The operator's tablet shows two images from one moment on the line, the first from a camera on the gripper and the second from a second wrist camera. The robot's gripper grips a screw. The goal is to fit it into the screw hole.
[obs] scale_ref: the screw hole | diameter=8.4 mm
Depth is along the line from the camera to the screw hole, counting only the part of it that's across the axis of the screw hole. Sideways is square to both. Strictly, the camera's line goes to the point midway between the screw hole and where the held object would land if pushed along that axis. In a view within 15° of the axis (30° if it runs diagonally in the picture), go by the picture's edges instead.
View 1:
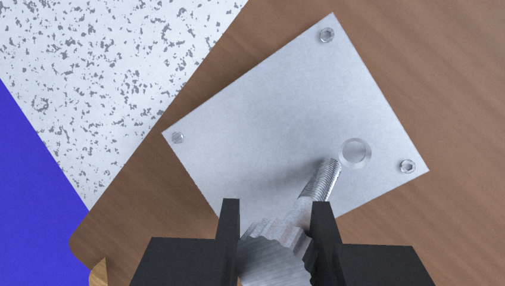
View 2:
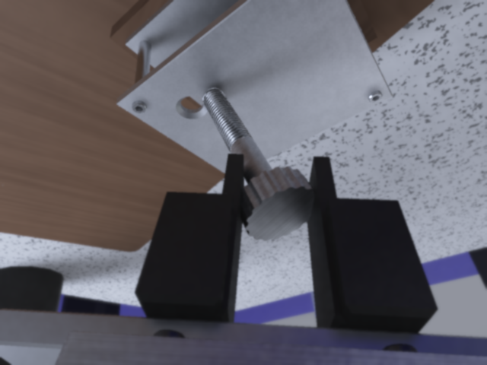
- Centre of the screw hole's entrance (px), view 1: [354, 153]
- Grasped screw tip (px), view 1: [330, 167]
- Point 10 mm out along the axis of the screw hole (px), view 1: [358, 160]
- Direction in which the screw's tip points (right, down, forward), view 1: [0.45, -0.34, 0.82]
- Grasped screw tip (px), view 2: [212, 97]
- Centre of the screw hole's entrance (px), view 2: [192, 107]
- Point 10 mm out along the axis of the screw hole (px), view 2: [192, 128]
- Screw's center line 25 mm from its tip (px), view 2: [237, 139]
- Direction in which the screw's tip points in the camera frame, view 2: [-0.36, -0.67, 0.65]
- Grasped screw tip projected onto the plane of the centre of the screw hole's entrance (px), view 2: [212, 94]
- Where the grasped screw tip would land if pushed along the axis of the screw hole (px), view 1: [330, 166]
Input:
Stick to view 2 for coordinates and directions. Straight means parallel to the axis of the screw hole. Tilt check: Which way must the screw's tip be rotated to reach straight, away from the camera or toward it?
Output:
The tip must be rotated 12° toward the camera.
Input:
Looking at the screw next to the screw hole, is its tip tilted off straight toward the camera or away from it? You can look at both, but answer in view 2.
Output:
Its tip is tilted off away from the camera.
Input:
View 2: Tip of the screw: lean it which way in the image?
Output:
Right
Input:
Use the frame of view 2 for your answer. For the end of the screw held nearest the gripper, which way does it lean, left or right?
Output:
right
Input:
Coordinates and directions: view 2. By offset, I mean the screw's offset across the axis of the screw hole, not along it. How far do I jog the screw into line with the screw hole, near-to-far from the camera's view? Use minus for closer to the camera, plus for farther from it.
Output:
+6 mm
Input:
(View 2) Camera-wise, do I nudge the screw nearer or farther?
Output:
farther
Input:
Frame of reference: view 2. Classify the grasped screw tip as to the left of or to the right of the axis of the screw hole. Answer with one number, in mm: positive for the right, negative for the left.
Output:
8
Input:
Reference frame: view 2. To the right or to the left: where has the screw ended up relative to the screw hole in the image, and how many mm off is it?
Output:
To the right, 8 mm
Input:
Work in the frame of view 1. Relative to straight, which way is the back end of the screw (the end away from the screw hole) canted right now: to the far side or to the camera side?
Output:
Far side
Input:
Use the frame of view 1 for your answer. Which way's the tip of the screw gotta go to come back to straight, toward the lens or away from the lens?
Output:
Away
